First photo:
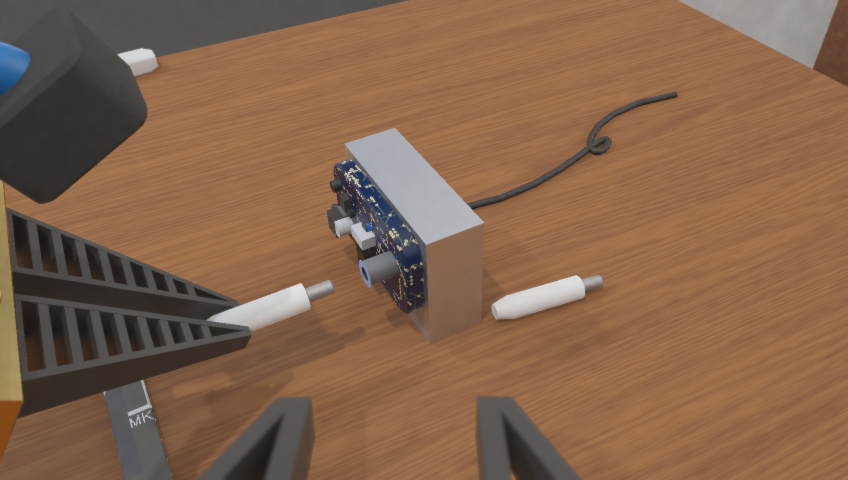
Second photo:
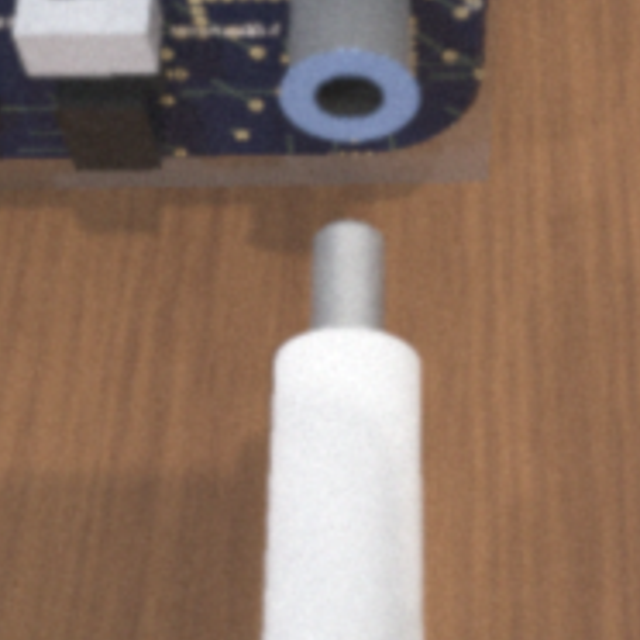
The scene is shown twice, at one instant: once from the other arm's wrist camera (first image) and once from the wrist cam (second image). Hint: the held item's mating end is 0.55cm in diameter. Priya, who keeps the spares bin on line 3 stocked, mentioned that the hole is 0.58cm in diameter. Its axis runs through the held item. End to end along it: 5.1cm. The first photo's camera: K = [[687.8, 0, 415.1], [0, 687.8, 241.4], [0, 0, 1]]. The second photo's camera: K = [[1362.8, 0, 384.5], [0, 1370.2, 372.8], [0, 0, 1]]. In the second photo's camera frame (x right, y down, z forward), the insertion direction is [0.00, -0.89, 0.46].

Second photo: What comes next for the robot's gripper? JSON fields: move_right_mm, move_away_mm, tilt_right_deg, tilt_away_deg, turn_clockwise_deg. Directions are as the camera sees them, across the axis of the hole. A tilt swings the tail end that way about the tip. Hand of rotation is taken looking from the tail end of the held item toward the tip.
{"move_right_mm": -0.1, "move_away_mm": 0.1, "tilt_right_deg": 0, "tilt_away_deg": 0, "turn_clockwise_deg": 0}
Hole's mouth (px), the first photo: (364, 273)
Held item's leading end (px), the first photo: (333, 285)
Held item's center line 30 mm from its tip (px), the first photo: (255, 315)
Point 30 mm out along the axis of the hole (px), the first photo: (290, 302)
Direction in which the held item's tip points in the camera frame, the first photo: [0.89, -0.33, 0.32]
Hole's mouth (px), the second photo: (349, 97)
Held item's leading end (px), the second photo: (349, 235)
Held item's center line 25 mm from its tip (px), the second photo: (344, 551)
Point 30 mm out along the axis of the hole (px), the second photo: (346, 441)
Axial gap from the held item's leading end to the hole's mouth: 13.1 mm
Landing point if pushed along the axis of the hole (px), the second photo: (350, 96)
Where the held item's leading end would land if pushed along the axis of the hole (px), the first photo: (365, 273)
